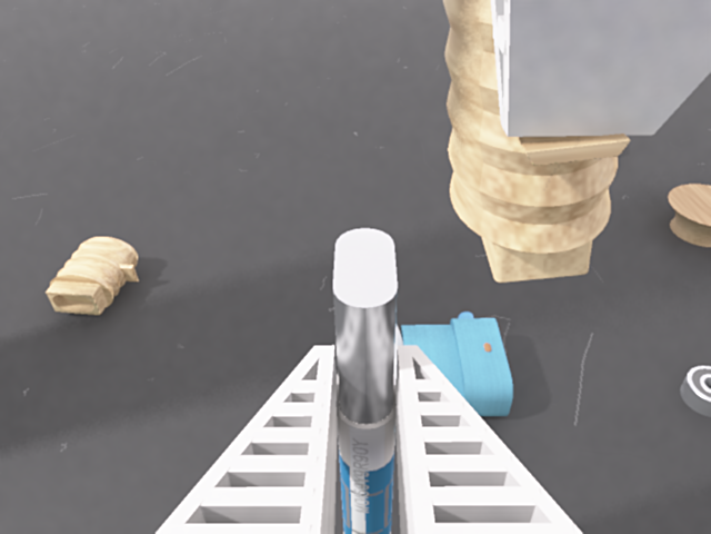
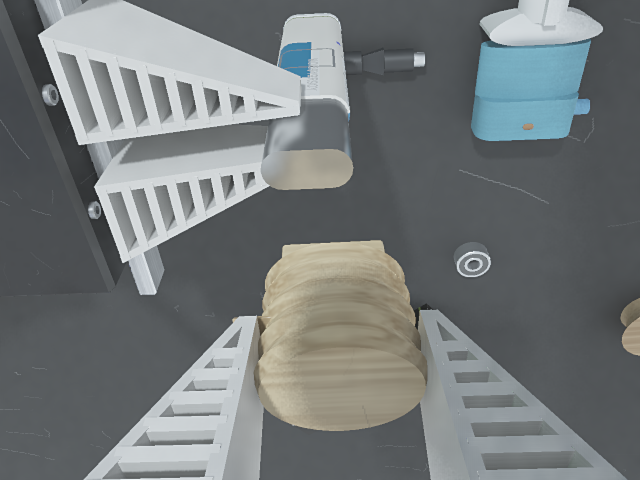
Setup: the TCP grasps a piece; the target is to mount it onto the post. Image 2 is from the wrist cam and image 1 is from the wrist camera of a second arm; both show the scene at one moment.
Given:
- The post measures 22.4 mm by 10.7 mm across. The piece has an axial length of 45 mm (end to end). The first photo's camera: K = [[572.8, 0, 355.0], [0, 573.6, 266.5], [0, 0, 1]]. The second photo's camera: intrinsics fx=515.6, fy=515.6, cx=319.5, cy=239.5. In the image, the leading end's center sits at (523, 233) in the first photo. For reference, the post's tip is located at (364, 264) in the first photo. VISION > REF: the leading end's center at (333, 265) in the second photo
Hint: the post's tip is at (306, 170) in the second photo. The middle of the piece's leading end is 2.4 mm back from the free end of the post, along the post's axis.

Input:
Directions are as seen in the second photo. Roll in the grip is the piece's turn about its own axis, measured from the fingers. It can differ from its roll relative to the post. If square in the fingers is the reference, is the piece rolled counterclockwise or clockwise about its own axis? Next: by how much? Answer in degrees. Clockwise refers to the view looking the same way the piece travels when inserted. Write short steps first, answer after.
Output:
Across its leading end, its midline runs from (284, 267) to (382, 263)
Square in the fingers, that would run from (284, 267) to (382, 263)
So it's rolled about 0°
Answer: 0°
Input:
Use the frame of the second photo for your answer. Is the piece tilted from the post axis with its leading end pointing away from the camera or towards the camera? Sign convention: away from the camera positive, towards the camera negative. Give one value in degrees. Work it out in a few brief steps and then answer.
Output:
Leading end at (333, 265)
30 mm back along its center line: (338, 341)
If it were straight, that would be at (336, 352)
The difference has a component of 10.3 px towards the camera
At about 2.97 px/mm, that's 10.3 / 2.97 = 3.5 mm
Its tail end leans asin(3.5 / 30) = 7° that way, so its leading end points away from the camera
Answer: 7
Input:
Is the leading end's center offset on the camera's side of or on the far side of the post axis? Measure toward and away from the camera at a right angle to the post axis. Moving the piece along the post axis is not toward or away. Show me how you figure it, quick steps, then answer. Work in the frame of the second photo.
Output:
The second photo: leading end at (333, 265), post at (306, 170)
The first photo: leading end at (523, 233), post at (364, 264)
Let g be the gap along the axis, d the offset away from the second photo's camera, and s the offset to the right in the second photo
s ≈ 6.7 mm
In the second photo it looks 25.4 mm out along the axis: 0.5 g + 0.86 d - 0.05 s = 25.4
In the first photo it looks 5.3 mm out along the axis: 0.79 g - 0.03 d + 0.61 s = 5.3
Solving: g = 2.6 mm, d = 28.4 mm
Answer: Far side
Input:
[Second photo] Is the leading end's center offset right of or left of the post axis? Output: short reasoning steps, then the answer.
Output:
Leading end at (333, 265), post at (306, 170)
Gap along the axis ≈ 2.4 mm
Pushed straight on, it lands at (333, 259)
Its miss has a component of 26.1 px right
Scale that way ≈ 3.87 px/mm
Offset = 26.1 / 3.87 = 6.7 mm
Answer: Right
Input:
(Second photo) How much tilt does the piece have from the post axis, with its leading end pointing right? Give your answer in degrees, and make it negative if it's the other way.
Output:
-1
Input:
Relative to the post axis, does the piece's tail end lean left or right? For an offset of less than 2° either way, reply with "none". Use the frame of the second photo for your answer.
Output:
none
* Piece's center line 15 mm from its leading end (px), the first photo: (527, 158)
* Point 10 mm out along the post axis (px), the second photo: (305, 192)
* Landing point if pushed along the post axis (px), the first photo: (521, 244)
